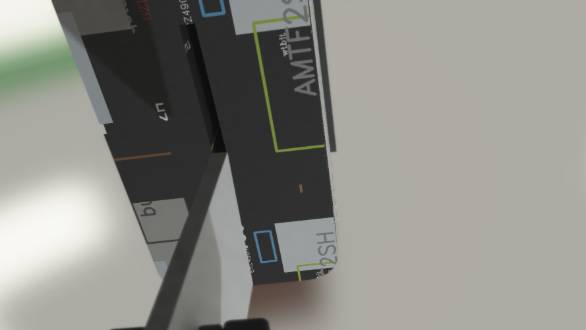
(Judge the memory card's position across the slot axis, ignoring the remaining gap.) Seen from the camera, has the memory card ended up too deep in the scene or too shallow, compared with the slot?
Too deep

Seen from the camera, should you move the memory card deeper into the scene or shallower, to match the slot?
Shallower

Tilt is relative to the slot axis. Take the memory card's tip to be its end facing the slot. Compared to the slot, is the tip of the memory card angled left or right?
Right.

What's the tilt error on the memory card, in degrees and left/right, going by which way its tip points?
2.4° right

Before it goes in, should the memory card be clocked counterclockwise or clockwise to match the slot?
counterclockwise

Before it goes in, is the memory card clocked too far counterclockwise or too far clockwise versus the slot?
clockwise

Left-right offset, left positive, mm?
-9.6 mm
